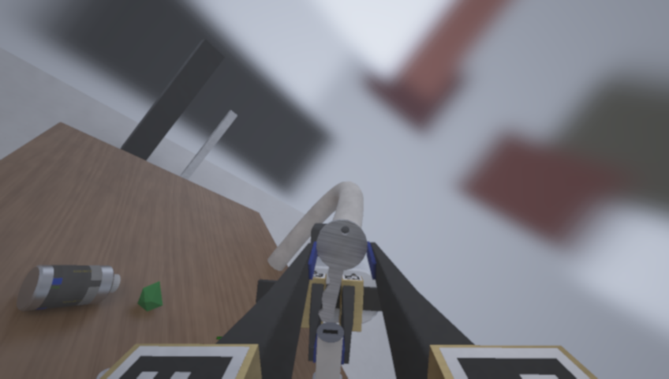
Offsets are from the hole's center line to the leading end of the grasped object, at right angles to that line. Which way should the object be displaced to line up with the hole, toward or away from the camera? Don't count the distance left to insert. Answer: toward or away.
away
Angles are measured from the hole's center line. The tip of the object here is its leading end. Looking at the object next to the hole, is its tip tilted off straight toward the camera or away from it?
Its tip is tilted off toward the camera.
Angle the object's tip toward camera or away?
away
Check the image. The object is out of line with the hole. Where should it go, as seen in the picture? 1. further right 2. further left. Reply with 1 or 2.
1
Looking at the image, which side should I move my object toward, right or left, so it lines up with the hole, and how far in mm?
Right, 3 mm
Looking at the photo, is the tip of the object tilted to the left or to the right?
To the left.
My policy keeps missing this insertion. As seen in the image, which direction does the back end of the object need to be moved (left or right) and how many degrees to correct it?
Left, 9 degrees
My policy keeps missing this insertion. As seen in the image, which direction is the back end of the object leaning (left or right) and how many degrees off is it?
Right, 9 degrees
